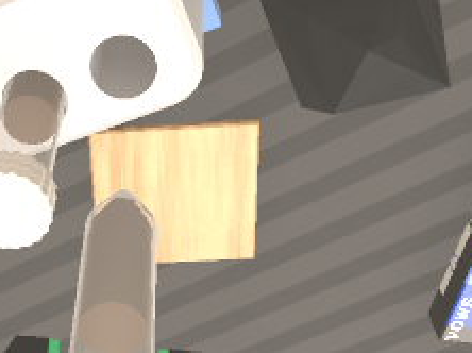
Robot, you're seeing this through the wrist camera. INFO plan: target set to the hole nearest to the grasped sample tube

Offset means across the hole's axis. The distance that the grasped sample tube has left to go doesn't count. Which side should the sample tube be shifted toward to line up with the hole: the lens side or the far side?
the lens side

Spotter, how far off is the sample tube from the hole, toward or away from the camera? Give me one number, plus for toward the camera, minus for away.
-10.7 mm

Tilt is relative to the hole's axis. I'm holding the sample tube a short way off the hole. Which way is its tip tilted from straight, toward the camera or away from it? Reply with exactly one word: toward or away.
away

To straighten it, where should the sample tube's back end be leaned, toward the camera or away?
It should be leaned away from the camera.

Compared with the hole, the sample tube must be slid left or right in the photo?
Left

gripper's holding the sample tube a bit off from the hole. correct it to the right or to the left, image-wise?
to the left
